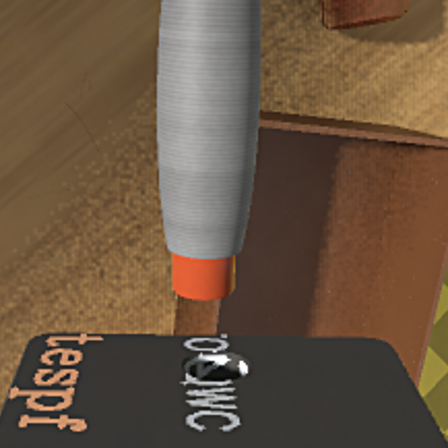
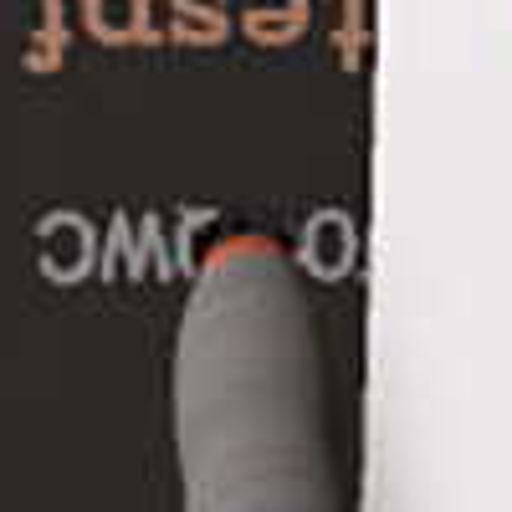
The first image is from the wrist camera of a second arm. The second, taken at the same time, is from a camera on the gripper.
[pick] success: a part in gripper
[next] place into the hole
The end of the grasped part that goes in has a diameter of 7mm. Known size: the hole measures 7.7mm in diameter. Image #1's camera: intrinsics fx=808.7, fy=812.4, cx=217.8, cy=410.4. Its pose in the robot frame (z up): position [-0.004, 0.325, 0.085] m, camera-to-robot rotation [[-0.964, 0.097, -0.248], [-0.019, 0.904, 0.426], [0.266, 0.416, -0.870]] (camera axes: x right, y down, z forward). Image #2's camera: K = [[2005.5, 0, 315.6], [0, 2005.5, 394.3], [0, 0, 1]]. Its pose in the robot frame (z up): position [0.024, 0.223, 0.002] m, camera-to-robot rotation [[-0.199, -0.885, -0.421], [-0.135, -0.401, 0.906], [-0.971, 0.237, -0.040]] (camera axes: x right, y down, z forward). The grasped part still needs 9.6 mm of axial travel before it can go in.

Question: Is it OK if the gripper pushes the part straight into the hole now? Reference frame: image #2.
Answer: Not yet. Move the part 1.9 mm away from the camera. Then push it straight in.
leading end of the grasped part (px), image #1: (203, 289)
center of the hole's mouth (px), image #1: (216, 365)
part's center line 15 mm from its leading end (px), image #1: (207, 152)
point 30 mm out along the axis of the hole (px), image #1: (226, 97)
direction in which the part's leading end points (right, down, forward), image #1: [-0.04, 0.87, 0.49]
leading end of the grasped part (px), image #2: (250, 282)
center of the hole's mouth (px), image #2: (247, 258)
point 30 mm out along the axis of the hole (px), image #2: (266, 434)
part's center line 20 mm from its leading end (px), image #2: (262, 403)
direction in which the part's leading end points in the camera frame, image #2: [-0.07, -0.42, 0.91]
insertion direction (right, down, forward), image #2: [-0.07, -0.42, 0.91]
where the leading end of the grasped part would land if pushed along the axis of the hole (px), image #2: (244, 234)
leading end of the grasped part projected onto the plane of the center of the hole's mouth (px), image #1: (200, 366)
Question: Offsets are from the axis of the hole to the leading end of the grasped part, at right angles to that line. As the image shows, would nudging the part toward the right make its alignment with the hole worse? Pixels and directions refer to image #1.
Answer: No
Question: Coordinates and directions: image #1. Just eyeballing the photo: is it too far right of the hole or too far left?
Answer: It's too far left.
